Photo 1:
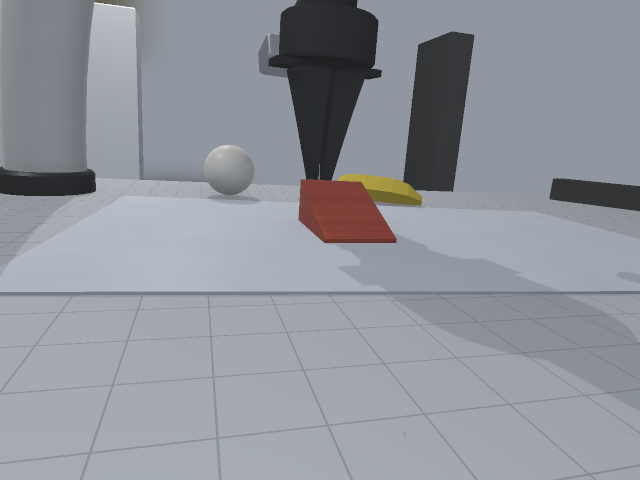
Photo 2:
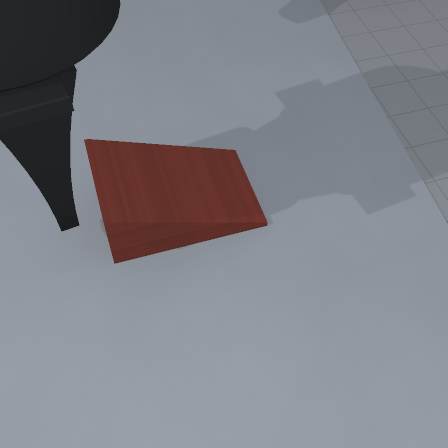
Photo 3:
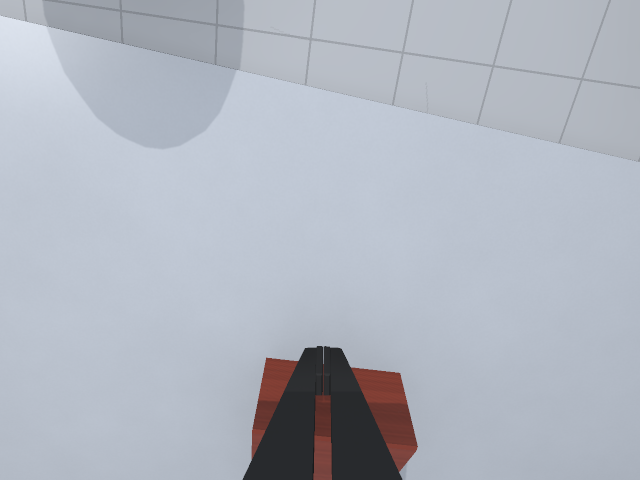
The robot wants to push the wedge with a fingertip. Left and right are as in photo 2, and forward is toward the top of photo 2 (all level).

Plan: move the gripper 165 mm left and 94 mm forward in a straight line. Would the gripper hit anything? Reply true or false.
true
